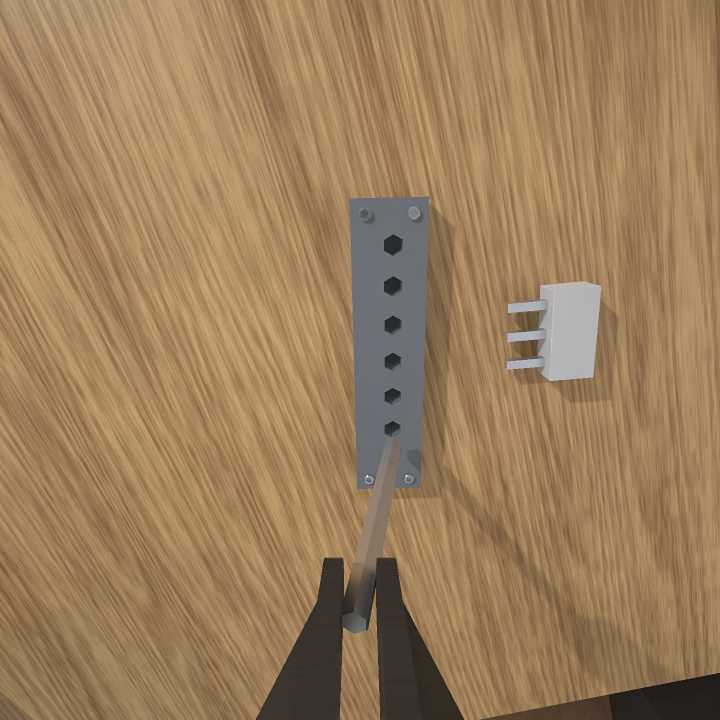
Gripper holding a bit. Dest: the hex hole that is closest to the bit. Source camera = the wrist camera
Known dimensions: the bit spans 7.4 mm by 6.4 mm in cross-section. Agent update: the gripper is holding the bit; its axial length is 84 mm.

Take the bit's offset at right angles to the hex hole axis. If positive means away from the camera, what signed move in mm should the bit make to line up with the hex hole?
-2.3 mm
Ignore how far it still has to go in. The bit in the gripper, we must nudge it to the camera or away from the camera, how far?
To the camera, 2.3 mm.
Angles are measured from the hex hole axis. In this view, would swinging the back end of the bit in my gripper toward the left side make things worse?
Yes
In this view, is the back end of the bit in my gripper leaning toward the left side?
Yes
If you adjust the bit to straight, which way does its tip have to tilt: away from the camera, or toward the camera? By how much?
Toward the camera, 3 degrees
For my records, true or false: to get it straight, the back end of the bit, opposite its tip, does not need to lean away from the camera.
False
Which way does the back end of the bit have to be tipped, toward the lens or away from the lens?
Away from the lens
